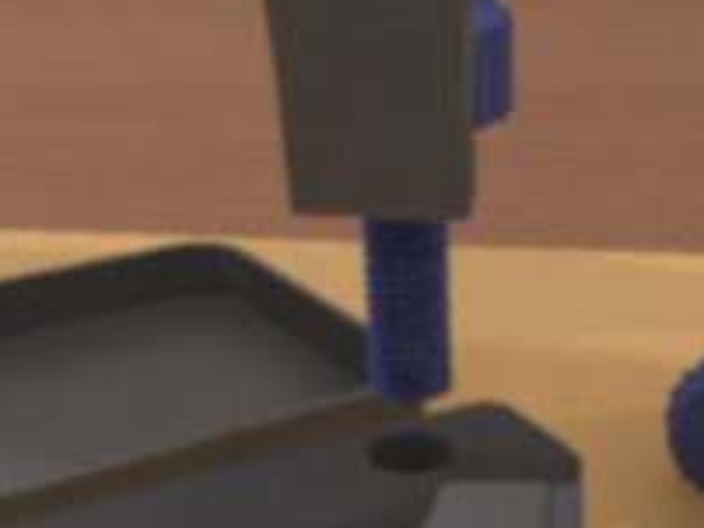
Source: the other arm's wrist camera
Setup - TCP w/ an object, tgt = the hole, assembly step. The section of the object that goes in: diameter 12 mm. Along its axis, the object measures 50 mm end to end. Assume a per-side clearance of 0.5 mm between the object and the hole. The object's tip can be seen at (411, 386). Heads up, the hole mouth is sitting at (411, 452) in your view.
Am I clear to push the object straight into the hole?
Yes. It's lined up and straight, so slide it straight in.

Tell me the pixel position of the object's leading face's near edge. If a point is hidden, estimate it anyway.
(412, 404)

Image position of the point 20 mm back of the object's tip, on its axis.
(405, 247)

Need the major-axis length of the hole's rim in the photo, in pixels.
91 px

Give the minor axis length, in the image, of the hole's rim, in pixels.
41 px

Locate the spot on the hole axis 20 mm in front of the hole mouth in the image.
(405, 320)

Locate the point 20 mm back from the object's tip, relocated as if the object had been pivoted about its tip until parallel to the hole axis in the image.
(405, 247)

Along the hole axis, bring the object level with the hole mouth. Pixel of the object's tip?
(414, 452)
